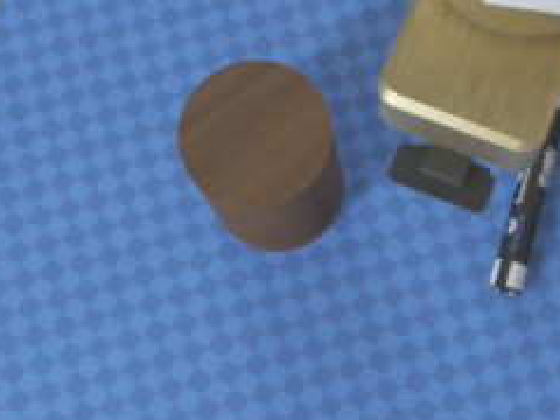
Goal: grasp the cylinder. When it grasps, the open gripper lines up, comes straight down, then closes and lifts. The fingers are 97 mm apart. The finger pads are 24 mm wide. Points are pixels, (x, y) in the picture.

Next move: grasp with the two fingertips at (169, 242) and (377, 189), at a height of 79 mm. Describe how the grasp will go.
It slips out as the fingers close.
